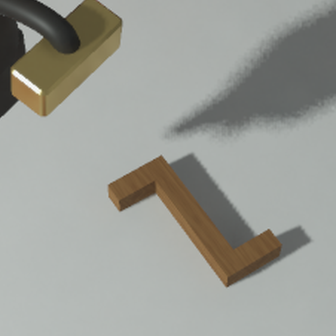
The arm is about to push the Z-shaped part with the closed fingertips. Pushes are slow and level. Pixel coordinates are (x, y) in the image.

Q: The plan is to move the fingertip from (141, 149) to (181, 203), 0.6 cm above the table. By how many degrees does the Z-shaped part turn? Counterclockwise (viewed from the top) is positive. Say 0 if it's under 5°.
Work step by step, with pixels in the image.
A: In the image, it goes mostly down.
The center of mass is at (193, 220).
The push's line passes through the center of mass.
Pushing down, through the center of mass, slides it with almost no turn.
Answer: 0
